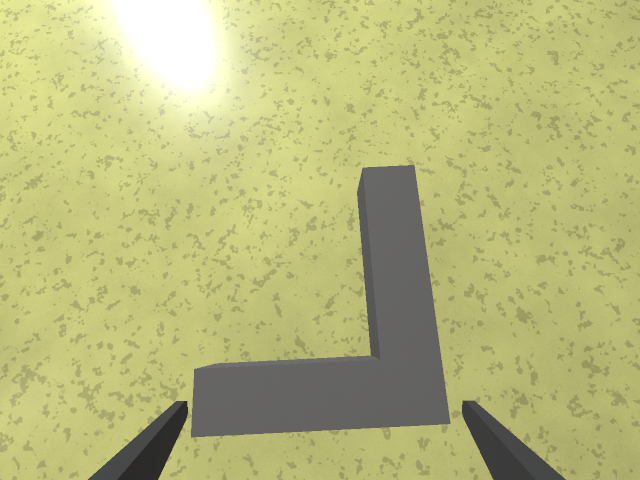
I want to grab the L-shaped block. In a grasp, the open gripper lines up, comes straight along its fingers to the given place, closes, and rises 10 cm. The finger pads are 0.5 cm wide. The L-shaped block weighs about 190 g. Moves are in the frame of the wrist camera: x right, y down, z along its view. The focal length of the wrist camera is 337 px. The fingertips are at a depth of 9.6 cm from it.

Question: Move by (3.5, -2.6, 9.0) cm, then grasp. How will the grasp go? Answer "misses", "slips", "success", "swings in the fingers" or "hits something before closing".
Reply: success

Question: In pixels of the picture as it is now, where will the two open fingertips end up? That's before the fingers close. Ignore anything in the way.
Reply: (315, 279) and (456, 278)

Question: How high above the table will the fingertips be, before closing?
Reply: 1.6 cm

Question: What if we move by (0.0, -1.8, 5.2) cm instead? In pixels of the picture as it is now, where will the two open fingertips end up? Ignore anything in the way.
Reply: (234, 306) and (412, 305)

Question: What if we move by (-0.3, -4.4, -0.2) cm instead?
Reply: (175, 253) and (454, 251)

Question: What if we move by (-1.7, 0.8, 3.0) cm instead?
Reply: (172, 388) and (381, 387)

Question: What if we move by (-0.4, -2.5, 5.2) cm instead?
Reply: (226, 291) and (403, 290)
